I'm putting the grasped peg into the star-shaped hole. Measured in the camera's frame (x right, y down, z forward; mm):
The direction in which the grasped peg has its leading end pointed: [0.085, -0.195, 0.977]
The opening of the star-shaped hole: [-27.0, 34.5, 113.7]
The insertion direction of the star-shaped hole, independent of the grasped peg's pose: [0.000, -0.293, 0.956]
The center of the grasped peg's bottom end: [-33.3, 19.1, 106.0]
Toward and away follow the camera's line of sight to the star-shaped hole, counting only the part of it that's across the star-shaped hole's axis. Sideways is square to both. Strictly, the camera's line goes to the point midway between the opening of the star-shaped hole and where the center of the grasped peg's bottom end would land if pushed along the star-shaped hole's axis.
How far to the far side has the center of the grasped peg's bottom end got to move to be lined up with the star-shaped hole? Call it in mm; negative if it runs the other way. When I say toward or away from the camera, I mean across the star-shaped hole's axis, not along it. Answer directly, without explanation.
12.1

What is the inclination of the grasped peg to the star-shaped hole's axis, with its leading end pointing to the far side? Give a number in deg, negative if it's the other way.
3

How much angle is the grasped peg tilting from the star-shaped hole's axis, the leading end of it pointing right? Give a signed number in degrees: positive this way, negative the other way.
7

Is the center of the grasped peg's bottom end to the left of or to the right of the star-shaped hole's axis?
Left
